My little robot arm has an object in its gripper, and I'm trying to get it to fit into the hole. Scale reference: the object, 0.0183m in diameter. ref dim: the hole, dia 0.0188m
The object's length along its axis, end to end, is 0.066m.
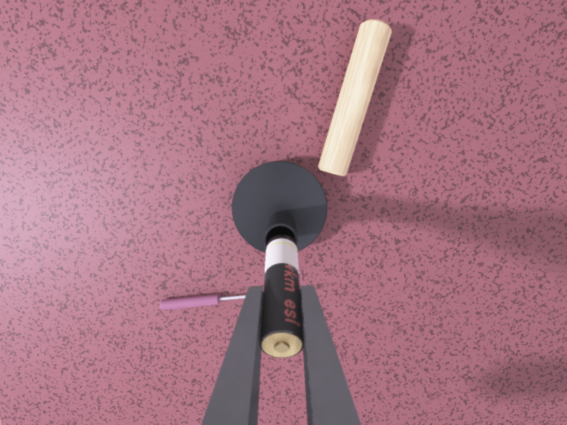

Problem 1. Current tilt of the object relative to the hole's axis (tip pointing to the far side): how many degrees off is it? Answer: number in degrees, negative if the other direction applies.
-20

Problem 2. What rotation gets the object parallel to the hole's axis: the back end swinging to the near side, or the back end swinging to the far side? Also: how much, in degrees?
Near side, 20 deg

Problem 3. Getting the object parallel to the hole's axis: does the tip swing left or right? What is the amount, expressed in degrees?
Right, 2 deg

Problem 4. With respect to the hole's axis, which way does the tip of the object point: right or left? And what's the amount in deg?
Left, 2 deg

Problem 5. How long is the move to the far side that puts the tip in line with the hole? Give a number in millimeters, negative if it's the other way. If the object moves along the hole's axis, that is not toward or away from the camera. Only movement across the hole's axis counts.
-2.4
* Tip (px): (281,246)
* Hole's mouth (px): (280,240)
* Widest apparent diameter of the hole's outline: 30 px
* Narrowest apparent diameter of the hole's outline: 29 px
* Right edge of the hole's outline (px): (295,241)
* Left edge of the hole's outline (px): (265,239)
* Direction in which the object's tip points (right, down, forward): [-0.01, -0.52, 0.85]
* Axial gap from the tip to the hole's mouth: 4.9 mm
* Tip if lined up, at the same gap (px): (280,242)
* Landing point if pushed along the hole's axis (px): (281,244)
